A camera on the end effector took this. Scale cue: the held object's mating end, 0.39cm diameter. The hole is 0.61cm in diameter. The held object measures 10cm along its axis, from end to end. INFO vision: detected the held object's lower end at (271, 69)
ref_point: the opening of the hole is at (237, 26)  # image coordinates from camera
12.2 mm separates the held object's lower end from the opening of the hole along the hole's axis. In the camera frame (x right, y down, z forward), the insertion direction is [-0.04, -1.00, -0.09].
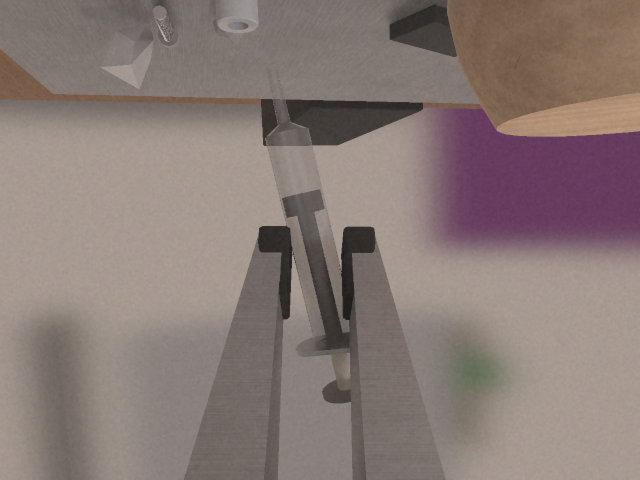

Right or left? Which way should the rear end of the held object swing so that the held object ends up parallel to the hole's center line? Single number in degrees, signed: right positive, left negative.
-11
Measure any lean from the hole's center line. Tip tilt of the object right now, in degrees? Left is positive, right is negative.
+11°
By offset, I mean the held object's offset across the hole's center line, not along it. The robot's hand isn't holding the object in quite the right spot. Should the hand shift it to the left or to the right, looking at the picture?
It should shift it to the left.
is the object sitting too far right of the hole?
yes
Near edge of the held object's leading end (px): (271, 67)
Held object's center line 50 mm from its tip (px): (311, 236)
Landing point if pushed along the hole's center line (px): (269, 25)
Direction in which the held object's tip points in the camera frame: [-0.23, -0.97, -0.10]
